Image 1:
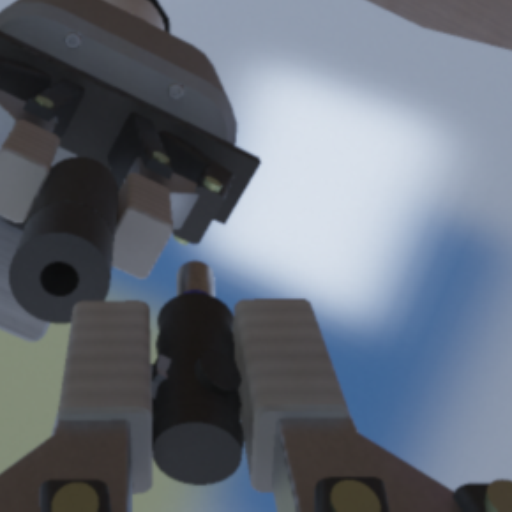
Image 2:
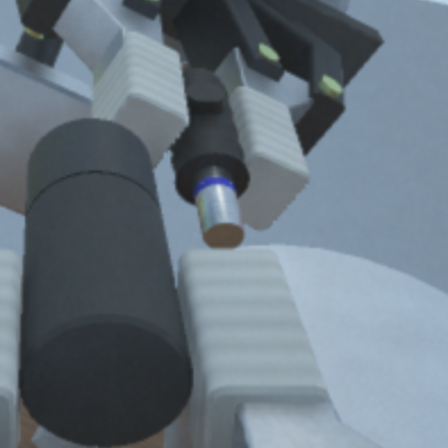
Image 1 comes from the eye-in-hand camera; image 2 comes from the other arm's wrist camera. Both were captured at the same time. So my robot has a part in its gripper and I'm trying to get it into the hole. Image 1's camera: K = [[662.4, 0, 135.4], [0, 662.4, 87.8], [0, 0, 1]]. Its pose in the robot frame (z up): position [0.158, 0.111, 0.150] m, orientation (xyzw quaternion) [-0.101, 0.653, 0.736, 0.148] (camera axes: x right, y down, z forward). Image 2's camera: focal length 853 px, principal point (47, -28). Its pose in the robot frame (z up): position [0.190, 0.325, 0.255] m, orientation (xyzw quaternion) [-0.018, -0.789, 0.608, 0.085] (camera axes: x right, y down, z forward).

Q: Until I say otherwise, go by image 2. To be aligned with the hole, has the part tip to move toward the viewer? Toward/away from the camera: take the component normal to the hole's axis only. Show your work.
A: Tip at (224, 236), hole at (89, 172)
Gap along the axis ≈ 1.4 mm
Pushed straight in, it lands at (225, 243)
Its miss has a component of 92.3 px away from the viewer
Scale that way ≈ 5.84 px/mm
Offset = 92.3 / 5.84 = 15.8 mm
So: yes

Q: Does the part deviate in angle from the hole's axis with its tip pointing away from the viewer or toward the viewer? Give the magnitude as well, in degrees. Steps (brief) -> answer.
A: Tip at (224, 236)
30 mm back along its center line: (195, 105)
If it were straight, that would be at (192, 127)
The difference has a component of 22.8 px toward the viewer
At about 4.87 px/mm, that's 22.8 / 4.87 = 4.7 mm
Its tail end leans asin(4.7 / 30) = 9° that way, so its tip points away from the viewer
So: 9° away

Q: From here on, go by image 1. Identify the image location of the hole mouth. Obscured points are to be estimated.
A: (59, 279)

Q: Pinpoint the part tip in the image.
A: (195, 274)

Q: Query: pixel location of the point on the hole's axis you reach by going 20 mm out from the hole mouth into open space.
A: (41, 353)

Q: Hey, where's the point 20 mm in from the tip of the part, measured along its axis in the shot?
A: (196, 367)

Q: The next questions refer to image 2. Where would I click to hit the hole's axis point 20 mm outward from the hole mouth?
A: (84, 100)

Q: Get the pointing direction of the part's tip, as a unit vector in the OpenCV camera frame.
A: [-0.01, 0.51, -0.86]

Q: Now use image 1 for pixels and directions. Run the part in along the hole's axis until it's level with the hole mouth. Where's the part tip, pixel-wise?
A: (194, 270)

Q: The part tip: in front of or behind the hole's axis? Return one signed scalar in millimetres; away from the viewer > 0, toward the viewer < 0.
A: -3.0

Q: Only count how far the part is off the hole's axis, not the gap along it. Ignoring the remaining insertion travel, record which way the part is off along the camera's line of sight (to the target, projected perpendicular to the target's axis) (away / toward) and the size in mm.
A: Toward, 3.0 mm

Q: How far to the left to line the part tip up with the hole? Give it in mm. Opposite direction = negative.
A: 23.1
